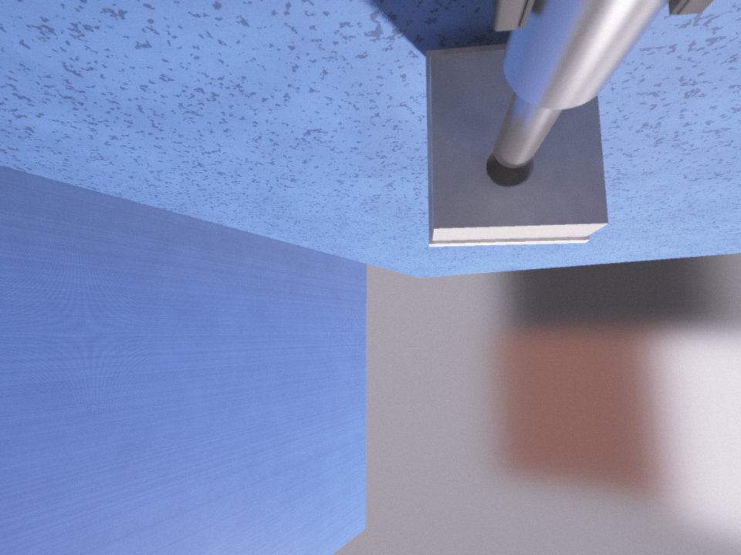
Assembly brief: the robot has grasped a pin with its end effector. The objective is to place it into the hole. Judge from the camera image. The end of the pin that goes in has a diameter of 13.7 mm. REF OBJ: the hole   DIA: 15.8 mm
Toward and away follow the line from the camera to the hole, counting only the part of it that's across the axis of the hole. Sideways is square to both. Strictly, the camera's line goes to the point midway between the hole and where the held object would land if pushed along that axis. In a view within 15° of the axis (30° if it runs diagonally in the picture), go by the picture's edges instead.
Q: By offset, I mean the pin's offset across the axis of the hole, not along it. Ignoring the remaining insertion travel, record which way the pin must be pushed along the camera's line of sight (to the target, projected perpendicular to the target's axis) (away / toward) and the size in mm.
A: Toward, 1.7 mm

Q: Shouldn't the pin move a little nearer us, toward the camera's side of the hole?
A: Yes
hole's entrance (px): (508, 164)
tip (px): (513, 148)
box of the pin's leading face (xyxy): [493, 130, 534, 167]
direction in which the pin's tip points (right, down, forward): [0.13, 0.14, 0.98]
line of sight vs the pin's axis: 28°
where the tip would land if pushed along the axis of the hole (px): (508, 159)
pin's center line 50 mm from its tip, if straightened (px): (566, 44)
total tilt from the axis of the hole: 0°
